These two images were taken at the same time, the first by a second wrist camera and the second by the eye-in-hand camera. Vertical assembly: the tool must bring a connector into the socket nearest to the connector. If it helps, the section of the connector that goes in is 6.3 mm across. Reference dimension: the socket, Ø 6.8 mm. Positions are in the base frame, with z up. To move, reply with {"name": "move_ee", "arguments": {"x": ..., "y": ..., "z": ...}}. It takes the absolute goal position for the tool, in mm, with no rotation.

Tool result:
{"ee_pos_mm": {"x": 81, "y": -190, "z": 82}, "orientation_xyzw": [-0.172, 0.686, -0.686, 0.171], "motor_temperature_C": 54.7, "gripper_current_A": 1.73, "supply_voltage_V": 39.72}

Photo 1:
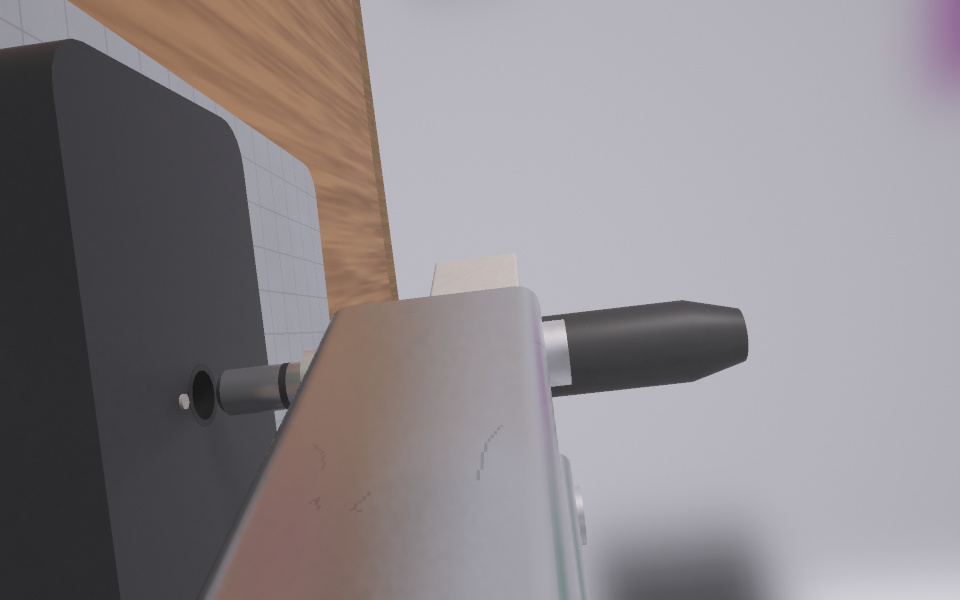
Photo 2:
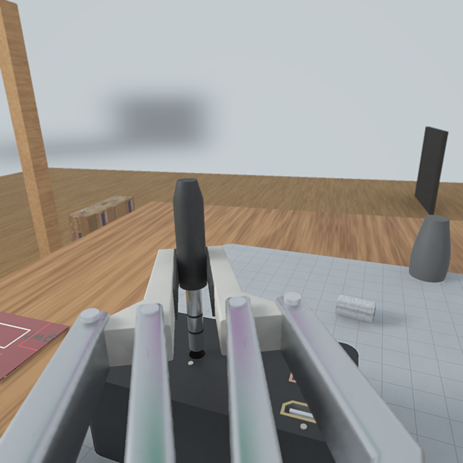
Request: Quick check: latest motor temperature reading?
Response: 54.7 C
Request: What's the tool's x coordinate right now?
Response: 81
